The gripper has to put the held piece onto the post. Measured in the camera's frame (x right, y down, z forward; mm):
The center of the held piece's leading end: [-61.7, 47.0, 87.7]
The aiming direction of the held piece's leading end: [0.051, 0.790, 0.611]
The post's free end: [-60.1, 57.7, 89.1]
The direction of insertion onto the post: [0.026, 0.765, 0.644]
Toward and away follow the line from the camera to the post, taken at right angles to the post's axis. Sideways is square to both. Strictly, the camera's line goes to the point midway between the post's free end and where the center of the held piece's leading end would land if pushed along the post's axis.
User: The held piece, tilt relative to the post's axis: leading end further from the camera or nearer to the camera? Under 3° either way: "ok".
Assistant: ok
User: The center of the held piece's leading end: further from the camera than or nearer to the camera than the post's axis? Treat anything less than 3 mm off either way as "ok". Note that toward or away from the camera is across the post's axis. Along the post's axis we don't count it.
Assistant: Further
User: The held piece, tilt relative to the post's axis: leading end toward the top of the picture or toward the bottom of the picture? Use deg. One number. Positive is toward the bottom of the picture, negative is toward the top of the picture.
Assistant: +1.4
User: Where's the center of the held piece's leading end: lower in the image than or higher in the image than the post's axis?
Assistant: Higher
